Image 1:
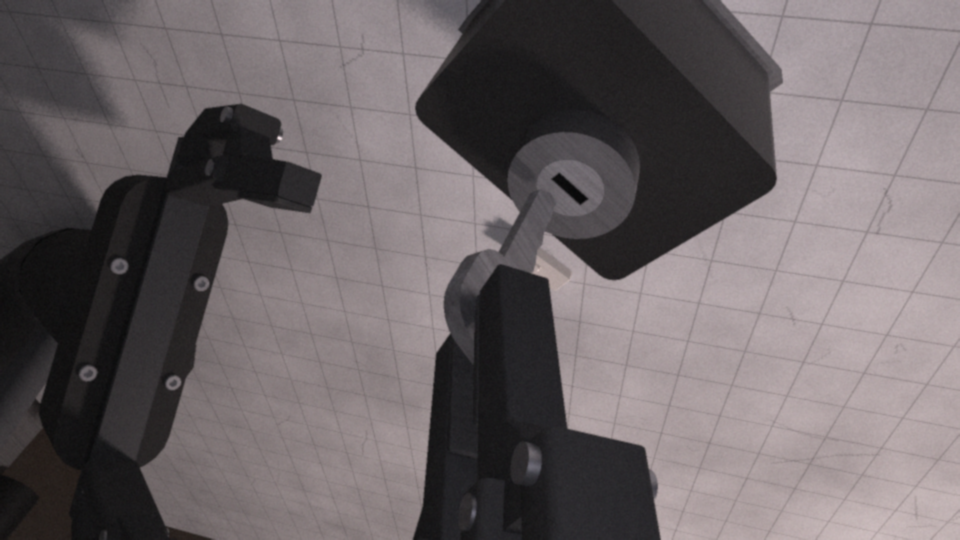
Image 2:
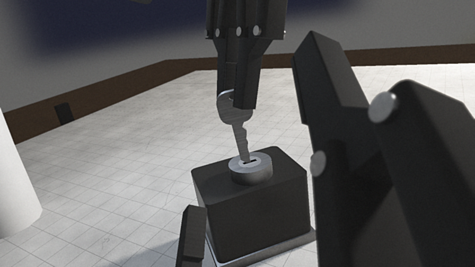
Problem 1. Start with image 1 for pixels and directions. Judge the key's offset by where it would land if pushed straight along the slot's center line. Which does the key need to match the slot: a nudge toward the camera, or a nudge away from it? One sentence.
It needs a nudge toward the camera.
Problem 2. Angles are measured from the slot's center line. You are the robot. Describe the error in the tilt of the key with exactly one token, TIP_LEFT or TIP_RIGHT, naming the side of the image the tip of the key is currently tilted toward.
TIP_RIGHT
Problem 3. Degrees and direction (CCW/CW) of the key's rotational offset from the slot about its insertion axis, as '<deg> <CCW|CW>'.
16.6 CW
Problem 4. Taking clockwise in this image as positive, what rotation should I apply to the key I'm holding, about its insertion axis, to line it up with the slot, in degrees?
-16.6°
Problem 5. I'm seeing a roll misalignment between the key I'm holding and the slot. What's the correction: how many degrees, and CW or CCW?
16.6° CCW
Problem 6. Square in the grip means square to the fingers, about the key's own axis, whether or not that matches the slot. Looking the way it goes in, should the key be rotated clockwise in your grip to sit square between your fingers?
No
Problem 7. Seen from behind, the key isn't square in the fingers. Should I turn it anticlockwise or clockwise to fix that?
anticlockwise
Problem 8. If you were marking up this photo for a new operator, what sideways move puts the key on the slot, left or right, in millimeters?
Right, 3.6 mm
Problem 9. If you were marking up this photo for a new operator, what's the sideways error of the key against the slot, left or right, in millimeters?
Left, 3.6 mm
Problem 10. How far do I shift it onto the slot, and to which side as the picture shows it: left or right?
3.6 mm to the right
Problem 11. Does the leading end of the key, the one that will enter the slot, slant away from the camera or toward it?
away
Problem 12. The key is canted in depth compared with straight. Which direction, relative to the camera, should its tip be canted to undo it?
Toward the camera
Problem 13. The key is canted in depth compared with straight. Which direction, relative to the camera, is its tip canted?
Away from the camera
